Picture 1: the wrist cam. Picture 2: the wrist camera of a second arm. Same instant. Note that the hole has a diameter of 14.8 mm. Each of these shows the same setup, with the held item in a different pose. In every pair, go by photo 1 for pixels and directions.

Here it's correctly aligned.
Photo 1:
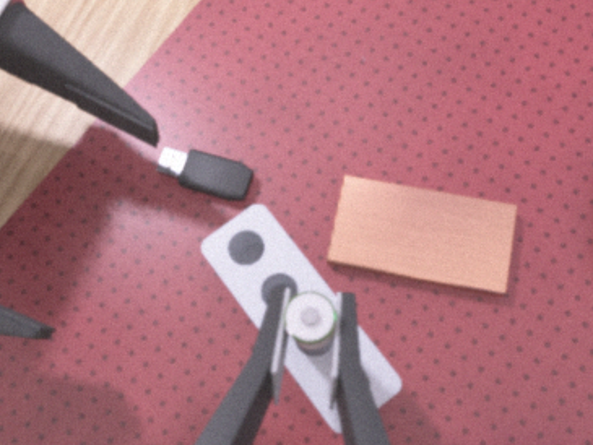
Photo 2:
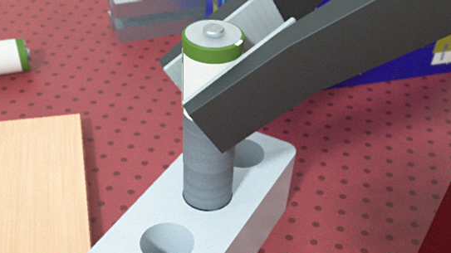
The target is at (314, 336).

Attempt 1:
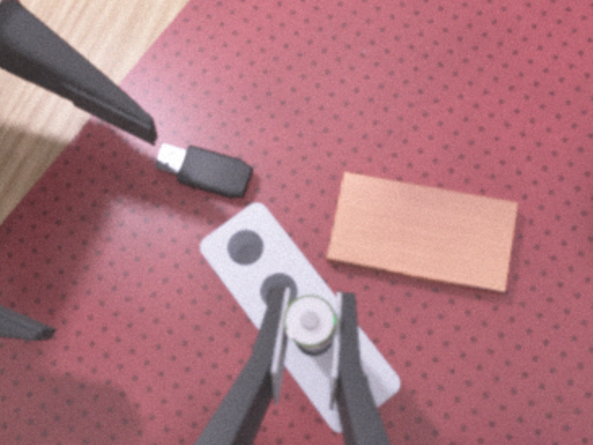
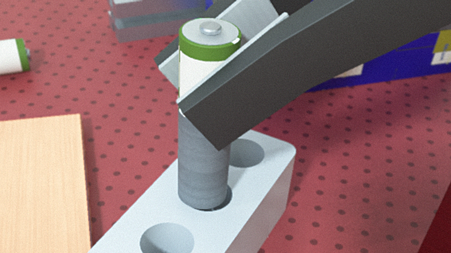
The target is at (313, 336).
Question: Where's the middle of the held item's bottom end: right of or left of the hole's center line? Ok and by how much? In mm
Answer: 0 mm

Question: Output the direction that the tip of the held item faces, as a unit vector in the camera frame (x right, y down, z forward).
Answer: [0.05, 0.14, 0.99]

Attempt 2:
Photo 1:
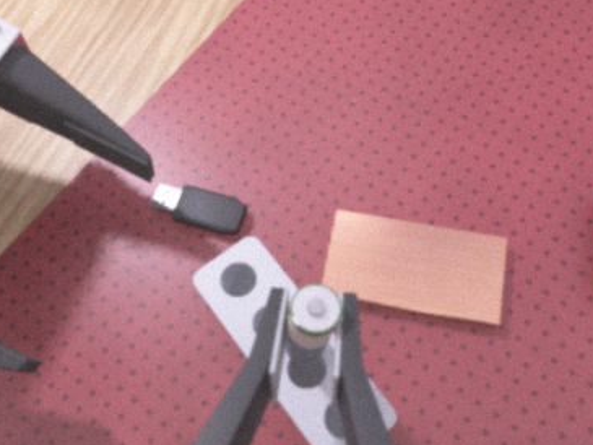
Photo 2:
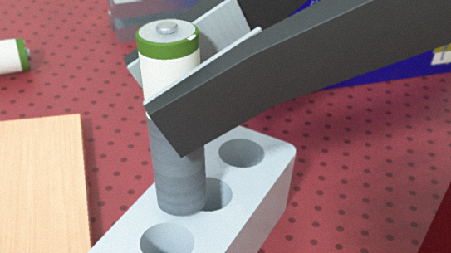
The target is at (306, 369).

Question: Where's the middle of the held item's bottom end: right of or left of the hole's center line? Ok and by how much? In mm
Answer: Left, 1 mm

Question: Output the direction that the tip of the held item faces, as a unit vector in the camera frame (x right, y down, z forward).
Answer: [-0.06, 0.31, 0.95]

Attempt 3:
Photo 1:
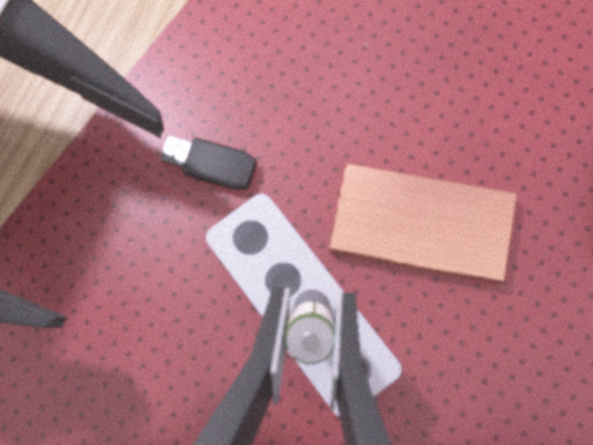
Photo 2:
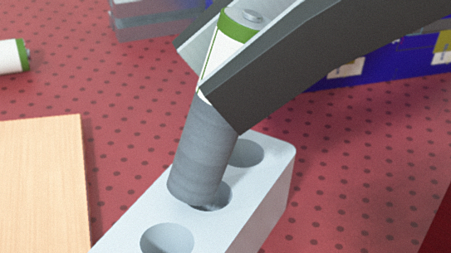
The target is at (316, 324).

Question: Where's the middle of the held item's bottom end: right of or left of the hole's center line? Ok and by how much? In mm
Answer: Left, 2 mm

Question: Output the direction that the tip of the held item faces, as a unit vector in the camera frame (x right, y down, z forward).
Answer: [0.03, -0.16, 0.99]
